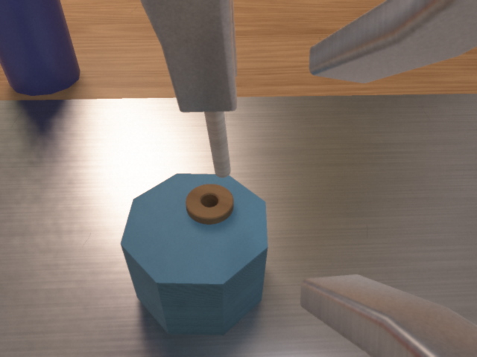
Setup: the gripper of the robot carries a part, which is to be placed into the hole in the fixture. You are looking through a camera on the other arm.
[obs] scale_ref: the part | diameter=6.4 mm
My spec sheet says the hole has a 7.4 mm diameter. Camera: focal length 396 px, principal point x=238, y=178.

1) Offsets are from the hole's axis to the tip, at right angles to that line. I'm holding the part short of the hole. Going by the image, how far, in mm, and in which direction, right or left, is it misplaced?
5.7 mm, right
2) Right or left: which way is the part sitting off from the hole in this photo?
right
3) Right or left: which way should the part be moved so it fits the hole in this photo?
left
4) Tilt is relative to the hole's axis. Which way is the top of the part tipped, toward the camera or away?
toward
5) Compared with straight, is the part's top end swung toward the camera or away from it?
The top end is swung toward the camera.
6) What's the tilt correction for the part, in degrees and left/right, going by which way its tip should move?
4.5° left
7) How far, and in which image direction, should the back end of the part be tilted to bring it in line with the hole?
4.5° to the right
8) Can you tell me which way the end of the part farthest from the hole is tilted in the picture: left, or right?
Left
